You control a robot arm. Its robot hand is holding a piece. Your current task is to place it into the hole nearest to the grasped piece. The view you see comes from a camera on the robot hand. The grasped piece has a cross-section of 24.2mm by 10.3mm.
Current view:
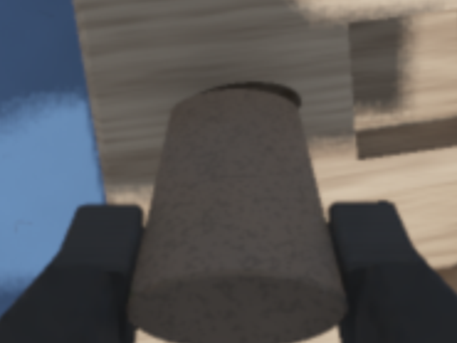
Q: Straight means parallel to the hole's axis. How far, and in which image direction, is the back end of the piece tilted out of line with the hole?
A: 5° to the left

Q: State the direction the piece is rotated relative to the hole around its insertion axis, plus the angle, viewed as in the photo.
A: clockwise, 6°

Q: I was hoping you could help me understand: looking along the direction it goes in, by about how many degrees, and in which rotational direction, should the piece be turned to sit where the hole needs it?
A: 6° counterclockwise

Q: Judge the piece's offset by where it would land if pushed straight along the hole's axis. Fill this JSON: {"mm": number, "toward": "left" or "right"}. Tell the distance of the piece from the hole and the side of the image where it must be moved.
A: {"mm": 1, "toward": "right"}
